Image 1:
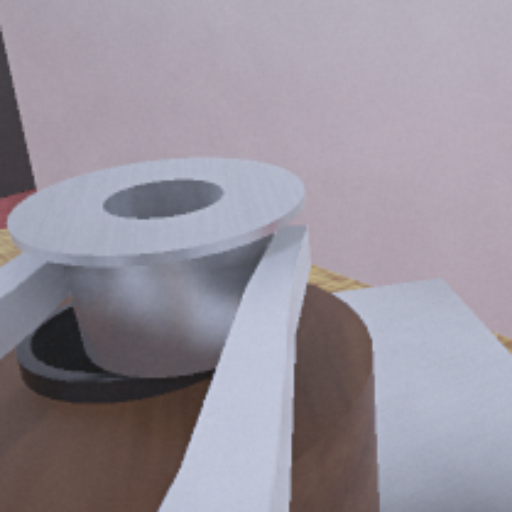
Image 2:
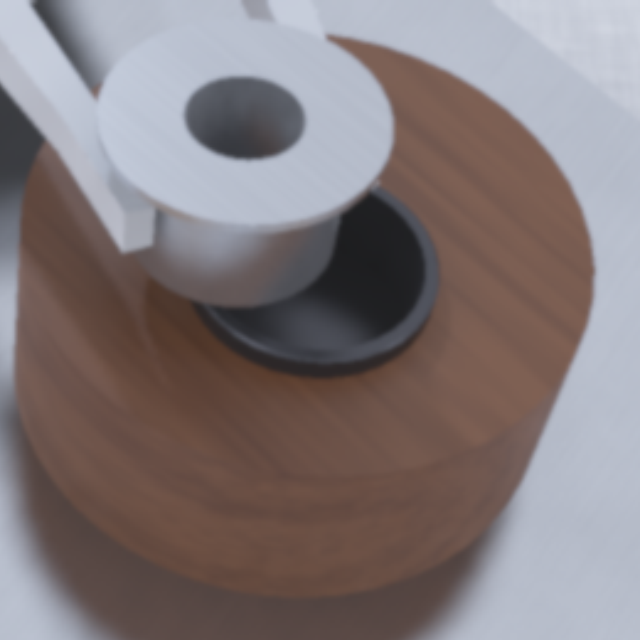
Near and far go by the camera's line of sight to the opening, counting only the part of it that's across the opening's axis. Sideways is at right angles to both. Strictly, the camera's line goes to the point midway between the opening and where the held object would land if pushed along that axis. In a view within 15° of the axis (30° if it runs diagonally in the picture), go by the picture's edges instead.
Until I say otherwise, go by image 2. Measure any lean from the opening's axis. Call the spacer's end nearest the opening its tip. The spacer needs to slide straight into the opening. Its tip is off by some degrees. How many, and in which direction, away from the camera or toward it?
3 degrees, toward the camera.

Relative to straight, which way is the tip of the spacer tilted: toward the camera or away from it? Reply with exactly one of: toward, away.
toward

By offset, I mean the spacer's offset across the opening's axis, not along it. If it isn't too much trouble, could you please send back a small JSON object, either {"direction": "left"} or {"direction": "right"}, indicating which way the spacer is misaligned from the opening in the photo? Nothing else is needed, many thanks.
{"direction": "left"}

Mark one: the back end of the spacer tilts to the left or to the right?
left

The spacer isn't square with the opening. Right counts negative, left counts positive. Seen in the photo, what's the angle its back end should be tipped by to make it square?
-2°
